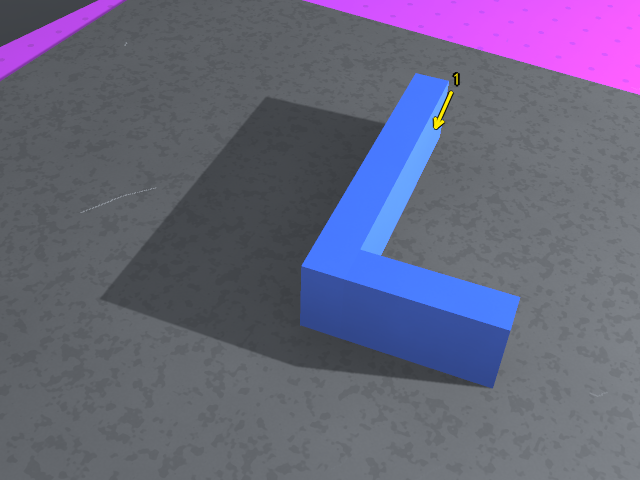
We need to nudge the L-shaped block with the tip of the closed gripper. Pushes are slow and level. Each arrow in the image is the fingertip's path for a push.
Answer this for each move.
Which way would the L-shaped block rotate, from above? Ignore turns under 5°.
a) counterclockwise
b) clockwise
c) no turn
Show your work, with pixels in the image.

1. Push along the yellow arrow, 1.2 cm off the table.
Center of mass: (393, 224)
Path: (451, 92) to (435, 127)
Looking along the push, its line passes 0.1 cm right of the center of mass.
That leaves almost no lever to turn it.
Answer: c
